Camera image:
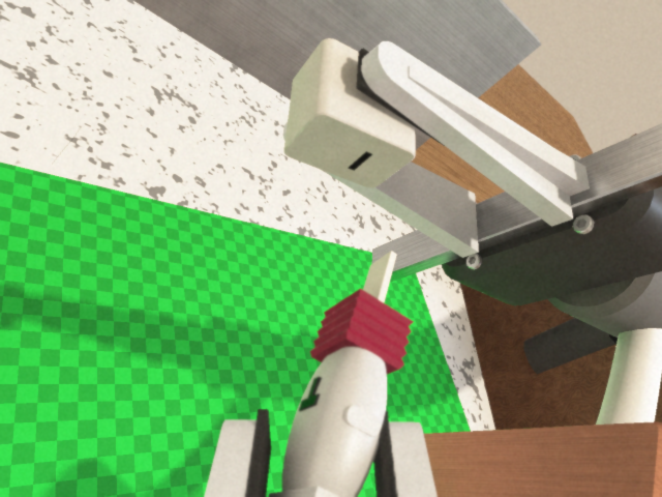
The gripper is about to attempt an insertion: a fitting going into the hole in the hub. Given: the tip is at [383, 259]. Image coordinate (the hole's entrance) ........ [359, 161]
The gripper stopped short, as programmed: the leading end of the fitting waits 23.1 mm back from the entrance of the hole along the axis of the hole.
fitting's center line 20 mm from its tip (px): [357, 349]
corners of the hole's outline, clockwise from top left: [347, 168], [366, 151], [373, 154], [353, 170]
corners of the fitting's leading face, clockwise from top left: [370, 264], [391, 250], [396, 253], [375, 268]
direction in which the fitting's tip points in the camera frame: [0.28, -0.74, 0.61]
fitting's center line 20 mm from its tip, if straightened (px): [381, 363]
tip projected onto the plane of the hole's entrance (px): [385, 160]
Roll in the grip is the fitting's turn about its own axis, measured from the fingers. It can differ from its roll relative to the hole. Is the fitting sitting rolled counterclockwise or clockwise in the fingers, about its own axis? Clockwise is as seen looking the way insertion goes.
clockwise
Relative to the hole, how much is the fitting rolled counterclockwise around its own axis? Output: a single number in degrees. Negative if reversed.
0.7
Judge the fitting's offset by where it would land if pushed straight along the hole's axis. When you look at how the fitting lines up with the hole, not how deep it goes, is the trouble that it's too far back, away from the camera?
No
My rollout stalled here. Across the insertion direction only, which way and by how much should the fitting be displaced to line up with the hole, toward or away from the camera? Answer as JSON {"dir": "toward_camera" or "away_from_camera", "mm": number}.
{"dir": "away_from_camera", "mm": 1}
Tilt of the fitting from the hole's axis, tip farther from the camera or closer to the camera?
farther
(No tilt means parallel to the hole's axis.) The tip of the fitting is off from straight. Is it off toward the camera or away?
away
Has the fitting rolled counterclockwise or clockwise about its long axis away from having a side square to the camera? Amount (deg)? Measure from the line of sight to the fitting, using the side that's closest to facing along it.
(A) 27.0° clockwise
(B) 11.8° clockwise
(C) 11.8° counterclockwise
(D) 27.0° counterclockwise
A
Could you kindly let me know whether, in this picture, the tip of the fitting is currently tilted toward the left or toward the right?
The tip is tilted toward the right.
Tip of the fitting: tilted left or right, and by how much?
Right by 11.8°
